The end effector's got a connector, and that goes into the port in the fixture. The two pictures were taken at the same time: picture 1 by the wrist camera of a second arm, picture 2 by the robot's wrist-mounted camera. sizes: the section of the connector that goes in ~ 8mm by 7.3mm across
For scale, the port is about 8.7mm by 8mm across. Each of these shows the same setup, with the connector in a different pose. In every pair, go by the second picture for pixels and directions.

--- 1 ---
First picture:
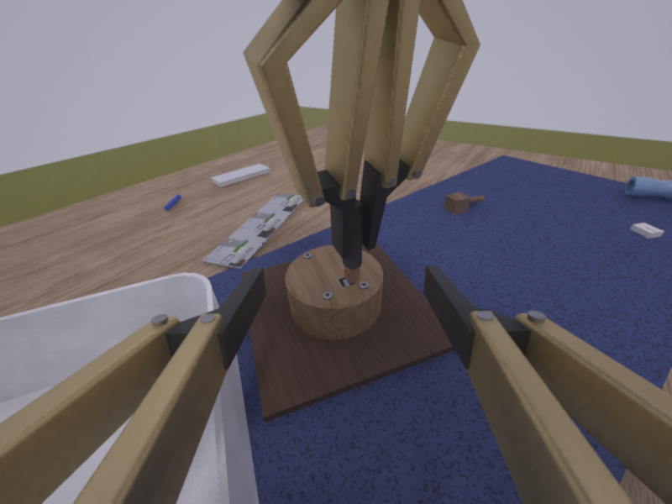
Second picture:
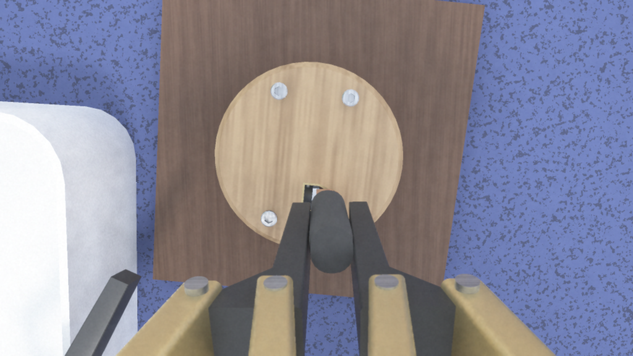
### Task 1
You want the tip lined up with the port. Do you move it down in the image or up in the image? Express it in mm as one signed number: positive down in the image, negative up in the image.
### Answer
-0.4
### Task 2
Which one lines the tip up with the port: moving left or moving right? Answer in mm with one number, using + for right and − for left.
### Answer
-4.1
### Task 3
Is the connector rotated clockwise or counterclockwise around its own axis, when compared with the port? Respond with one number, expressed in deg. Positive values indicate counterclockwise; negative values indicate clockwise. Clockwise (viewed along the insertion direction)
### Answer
+7
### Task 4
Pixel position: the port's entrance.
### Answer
(315,198)

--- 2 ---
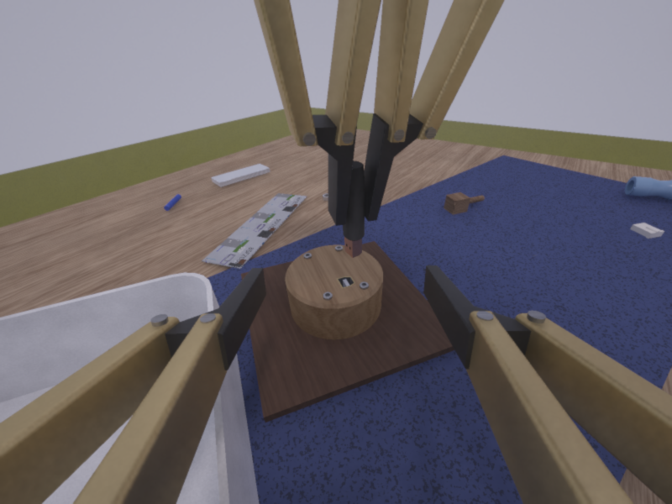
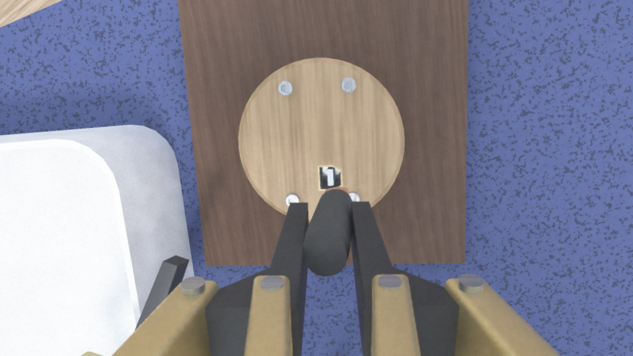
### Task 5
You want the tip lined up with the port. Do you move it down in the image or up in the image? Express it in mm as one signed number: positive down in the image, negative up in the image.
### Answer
-2.1
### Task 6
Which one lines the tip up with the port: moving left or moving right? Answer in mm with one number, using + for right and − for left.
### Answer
-4.5
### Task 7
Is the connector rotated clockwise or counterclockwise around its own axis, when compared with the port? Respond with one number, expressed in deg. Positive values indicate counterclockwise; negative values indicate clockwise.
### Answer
+11
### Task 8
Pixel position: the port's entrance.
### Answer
(330,177)
